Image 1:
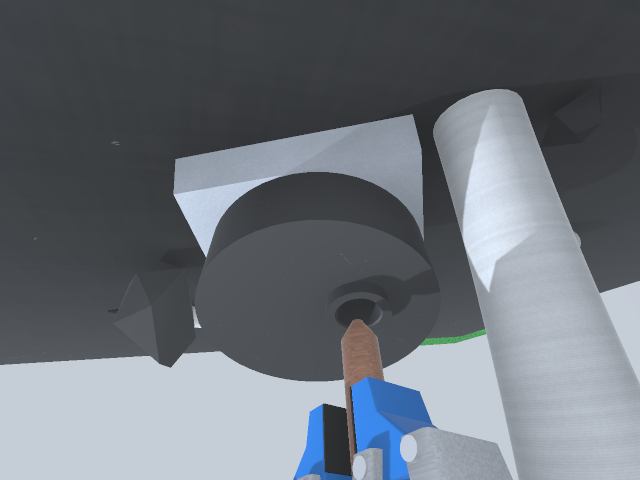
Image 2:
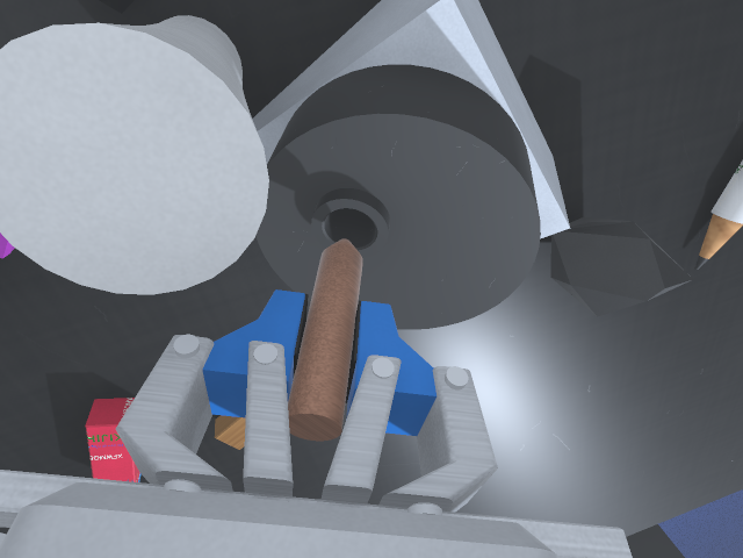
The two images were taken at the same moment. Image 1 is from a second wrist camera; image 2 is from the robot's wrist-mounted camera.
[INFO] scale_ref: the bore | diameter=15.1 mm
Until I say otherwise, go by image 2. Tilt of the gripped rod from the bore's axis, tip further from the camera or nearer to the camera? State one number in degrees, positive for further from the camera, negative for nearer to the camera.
3.4
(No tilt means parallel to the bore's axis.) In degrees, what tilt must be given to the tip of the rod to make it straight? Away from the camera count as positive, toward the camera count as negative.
-3.4°
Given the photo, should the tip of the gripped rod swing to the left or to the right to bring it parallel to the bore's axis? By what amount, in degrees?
right, 2.8°
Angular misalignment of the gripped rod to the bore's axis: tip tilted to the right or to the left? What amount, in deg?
left, 2.8°
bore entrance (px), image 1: x=358, y=314
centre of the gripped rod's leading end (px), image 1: x=357, y=322
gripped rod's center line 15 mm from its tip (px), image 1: x=362, y=364
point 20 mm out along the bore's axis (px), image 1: x=365, y=367
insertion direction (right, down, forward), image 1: [-0.02, -0.64, 0.77]
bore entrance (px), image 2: x=349, y=230
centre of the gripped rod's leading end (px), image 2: x=344, y=243
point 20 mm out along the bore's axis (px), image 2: x=336, y=281
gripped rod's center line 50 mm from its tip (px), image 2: x=317, y=402
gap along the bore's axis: 4.2 mm
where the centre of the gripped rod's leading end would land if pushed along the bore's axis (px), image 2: x=347, y=233
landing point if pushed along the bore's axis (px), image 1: x=356, y=312
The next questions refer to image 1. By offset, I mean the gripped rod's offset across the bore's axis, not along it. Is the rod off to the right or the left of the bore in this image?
The left
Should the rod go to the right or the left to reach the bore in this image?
The right
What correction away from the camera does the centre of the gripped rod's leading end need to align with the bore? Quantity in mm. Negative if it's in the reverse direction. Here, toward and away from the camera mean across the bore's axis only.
1.4
